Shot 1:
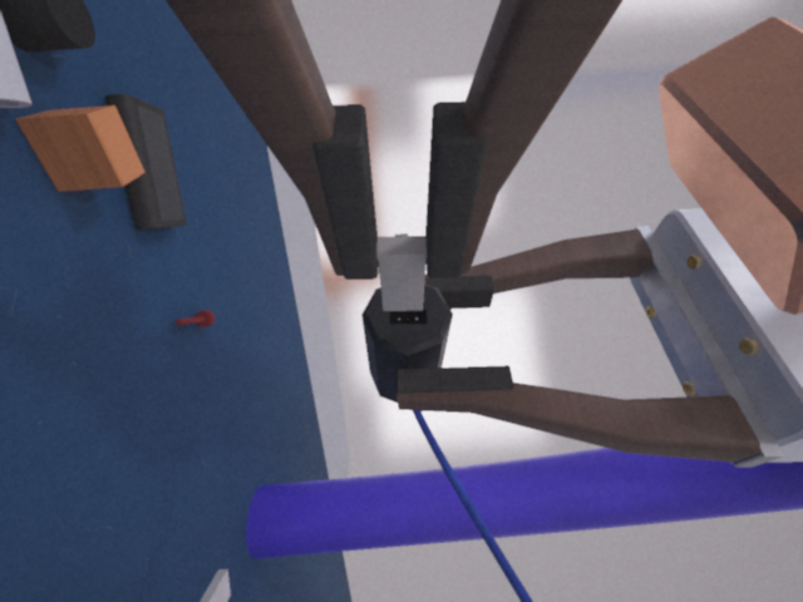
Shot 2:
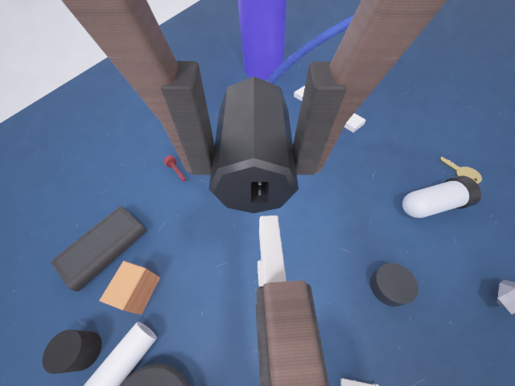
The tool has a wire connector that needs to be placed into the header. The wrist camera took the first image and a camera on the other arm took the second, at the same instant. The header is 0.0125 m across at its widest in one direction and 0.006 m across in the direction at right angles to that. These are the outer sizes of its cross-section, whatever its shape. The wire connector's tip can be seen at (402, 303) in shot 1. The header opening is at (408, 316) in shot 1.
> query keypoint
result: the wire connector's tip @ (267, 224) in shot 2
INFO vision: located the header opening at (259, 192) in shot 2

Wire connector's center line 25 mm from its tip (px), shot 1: (401, 250)
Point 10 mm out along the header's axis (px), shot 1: (408, 298)
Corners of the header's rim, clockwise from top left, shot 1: (389, 309), (426, 309), (427, 324), (389, 324)
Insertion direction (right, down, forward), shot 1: [0.00, 0.60, 0.80]
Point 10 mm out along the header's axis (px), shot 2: (260, 218)
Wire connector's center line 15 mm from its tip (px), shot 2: (272, 270)
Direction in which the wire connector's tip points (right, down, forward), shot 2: [-0.06, -0.83, 0.56]
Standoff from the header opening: 11.0 mm
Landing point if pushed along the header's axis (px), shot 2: (266, 196)
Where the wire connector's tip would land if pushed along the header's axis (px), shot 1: (402, 323)
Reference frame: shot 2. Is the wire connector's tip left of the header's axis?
No
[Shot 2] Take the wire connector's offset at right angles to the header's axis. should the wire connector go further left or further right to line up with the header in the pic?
further left
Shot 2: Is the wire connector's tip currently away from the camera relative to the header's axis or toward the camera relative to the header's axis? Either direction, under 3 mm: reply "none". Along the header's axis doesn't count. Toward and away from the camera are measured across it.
none
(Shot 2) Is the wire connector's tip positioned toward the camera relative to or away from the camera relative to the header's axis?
Away
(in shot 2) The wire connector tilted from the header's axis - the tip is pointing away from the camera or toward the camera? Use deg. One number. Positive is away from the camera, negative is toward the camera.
-1
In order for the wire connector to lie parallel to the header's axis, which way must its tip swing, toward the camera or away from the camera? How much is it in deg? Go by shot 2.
Away, 1°
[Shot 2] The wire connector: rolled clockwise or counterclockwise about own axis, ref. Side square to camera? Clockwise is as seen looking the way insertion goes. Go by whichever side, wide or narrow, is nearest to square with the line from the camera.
Clockwise
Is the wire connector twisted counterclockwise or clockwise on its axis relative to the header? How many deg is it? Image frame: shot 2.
0°
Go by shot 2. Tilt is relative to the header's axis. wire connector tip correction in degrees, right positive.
4
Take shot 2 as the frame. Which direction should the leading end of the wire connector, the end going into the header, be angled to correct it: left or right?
right
